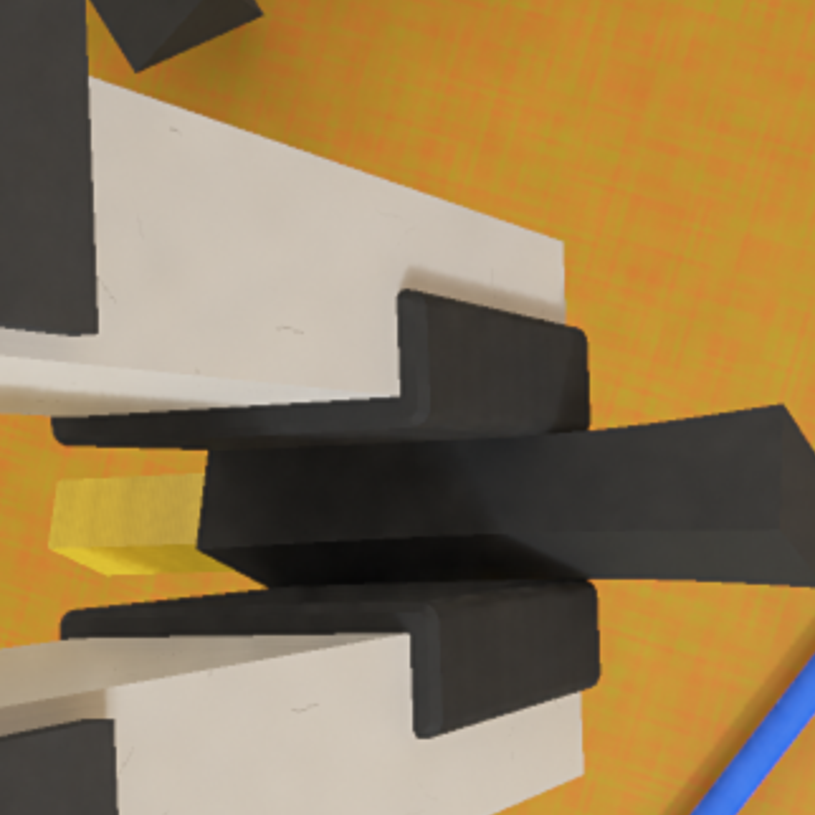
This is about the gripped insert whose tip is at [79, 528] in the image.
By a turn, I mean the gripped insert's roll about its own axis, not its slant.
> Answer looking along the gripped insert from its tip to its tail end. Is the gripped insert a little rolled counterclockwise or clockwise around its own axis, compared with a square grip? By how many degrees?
17.6° counterclockwise
